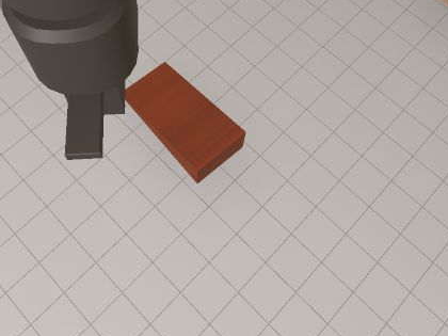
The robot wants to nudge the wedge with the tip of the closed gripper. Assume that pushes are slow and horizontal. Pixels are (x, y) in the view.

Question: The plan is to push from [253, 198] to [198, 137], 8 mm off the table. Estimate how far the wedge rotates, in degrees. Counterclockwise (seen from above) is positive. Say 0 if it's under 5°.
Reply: 0
